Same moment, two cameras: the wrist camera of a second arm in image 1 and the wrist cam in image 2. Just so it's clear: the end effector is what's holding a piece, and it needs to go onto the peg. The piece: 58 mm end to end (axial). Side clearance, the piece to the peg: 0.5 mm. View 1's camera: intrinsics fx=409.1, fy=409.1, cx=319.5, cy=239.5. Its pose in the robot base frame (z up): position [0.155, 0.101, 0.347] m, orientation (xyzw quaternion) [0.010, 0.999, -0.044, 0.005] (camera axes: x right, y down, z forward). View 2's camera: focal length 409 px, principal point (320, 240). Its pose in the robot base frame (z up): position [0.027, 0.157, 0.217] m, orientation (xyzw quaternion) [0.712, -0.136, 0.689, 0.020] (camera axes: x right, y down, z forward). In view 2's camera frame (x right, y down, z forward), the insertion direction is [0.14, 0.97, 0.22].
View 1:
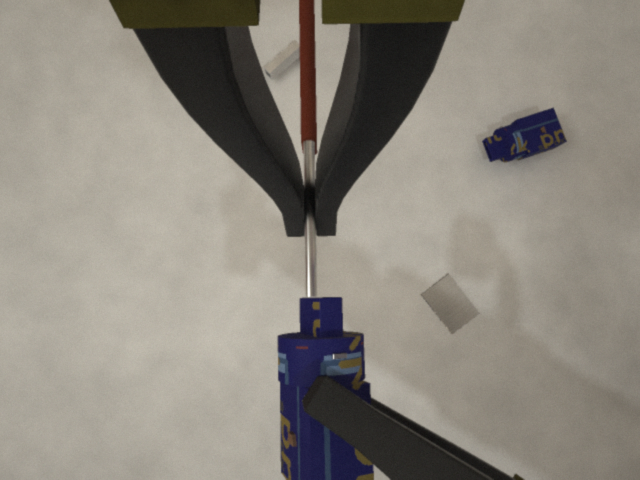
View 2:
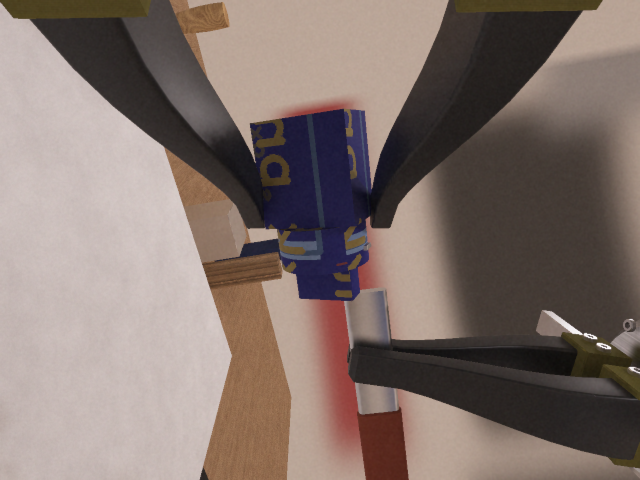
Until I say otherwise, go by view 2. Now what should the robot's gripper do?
Turn the piece 22° anticlockwise, as seen from its rear end. Shift the piece 12.0 mm to the right and 2.3 mm away from the viewer. Then guide it straight on.

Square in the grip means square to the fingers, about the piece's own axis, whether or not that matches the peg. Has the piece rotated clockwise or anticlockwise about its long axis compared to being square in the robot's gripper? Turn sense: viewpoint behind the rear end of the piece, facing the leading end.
clockwise
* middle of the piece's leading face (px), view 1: (319, 297)
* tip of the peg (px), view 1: (311, 296)
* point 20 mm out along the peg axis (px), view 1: (312, 363)
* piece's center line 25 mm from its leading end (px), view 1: (321, 375)
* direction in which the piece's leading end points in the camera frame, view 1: [-0.02, -0.99, 0.14]
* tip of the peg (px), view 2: (364, 291)
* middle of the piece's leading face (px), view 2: (329, 295)
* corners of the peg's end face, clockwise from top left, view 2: (343, 292), (385, 286), (386, 290), (343, 295)
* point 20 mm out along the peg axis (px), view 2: (357, 234)
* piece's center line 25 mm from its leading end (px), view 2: (320, 223)
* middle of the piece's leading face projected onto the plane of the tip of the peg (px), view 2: (329, 297)
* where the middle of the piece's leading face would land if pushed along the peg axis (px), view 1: (319, 295)

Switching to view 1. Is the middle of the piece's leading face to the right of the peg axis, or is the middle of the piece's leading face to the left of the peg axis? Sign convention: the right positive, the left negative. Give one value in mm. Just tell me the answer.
2.5

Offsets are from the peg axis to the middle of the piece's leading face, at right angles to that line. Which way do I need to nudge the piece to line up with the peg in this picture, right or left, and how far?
Left, 2.5 mm
